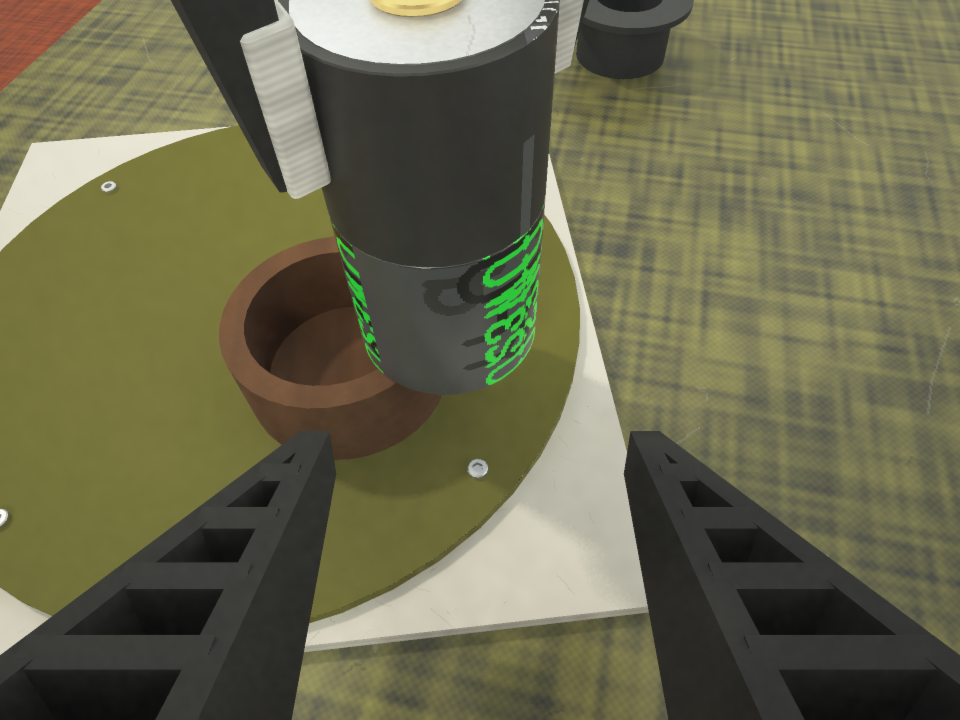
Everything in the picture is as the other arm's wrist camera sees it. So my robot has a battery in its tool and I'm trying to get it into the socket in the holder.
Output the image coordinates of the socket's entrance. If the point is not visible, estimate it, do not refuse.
[331, 313]
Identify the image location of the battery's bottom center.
[449, 323]
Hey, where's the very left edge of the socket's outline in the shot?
[244, 331]
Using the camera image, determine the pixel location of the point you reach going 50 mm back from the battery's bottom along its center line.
[425, 80]
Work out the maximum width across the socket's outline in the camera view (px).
175 px
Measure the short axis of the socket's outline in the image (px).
129 px
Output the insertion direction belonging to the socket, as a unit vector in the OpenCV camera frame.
[0.02, 0.58, 0.81]
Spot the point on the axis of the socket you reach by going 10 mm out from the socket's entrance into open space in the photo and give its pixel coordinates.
[319, 278]
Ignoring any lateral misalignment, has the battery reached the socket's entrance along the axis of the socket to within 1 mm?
Yes
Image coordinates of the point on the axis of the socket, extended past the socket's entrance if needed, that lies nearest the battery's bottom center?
[330, 313]
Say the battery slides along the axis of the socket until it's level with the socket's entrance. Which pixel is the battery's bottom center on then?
[449, 323]
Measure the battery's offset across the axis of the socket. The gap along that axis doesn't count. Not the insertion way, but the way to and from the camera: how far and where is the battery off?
8 mm too close to the camera
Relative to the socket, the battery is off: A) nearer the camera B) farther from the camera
A
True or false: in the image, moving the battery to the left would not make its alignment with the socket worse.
True
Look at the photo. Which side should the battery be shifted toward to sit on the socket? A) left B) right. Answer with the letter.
A
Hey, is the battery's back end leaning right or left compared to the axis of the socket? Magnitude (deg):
0 degrees
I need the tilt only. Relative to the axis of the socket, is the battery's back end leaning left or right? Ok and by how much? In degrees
0 degrees
